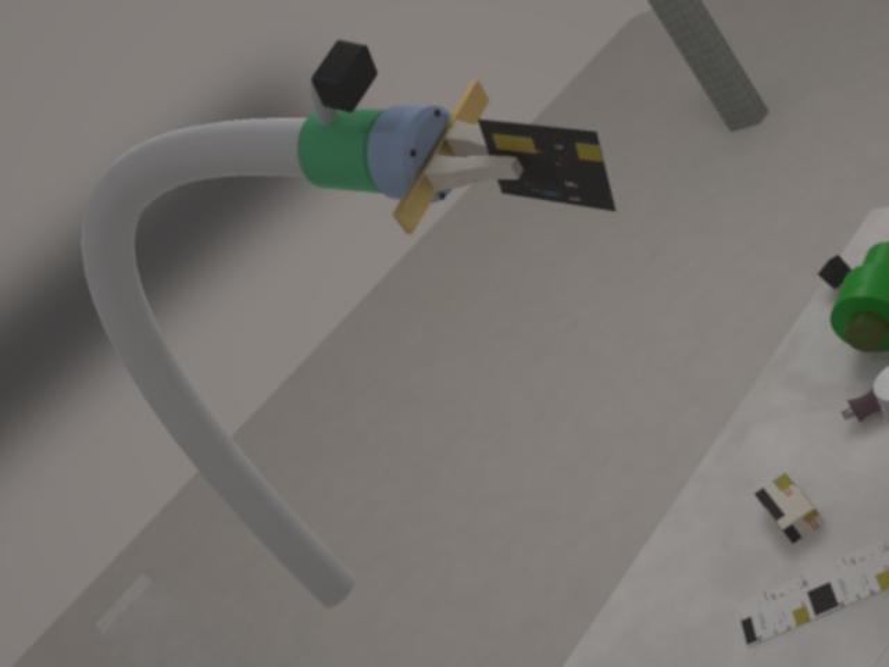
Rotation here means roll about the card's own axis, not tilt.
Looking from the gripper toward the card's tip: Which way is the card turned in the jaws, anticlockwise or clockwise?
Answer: anticlockwise
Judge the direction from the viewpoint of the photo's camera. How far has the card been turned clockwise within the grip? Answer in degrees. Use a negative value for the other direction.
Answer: +15
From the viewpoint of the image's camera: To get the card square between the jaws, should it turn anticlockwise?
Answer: yes
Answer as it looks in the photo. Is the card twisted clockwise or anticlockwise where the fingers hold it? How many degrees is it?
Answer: 15° clockwise
